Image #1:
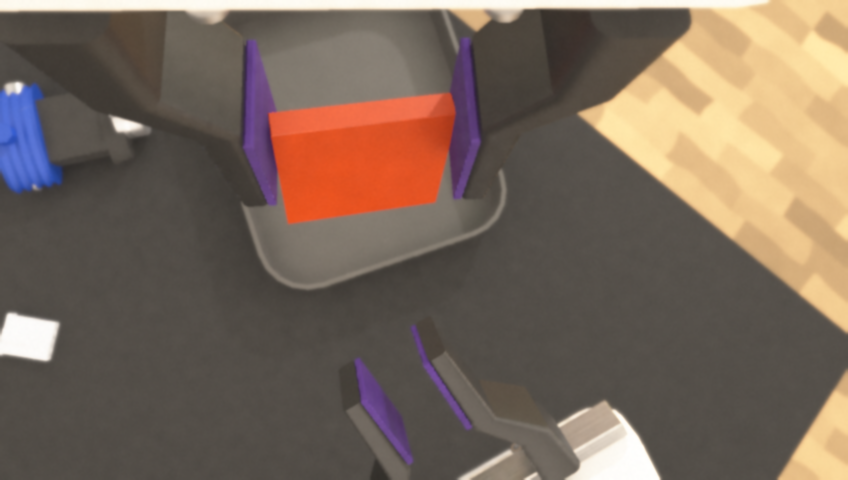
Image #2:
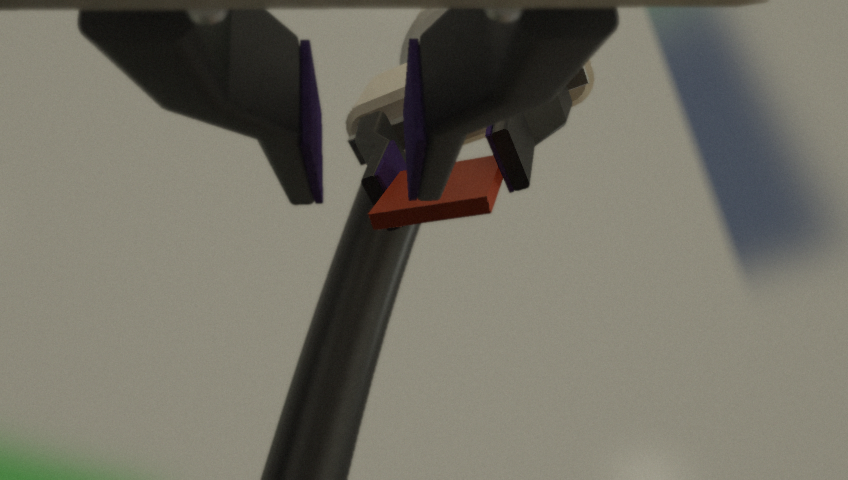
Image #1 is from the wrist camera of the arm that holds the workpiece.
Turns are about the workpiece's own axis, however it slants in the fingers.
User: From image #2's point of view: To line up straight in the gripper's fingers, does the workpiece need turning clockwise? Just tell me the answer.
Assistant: no
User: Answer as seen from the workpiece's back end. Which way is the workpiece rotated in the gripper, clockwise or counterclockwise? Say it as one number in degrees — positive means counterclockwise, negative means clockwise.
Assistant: +8
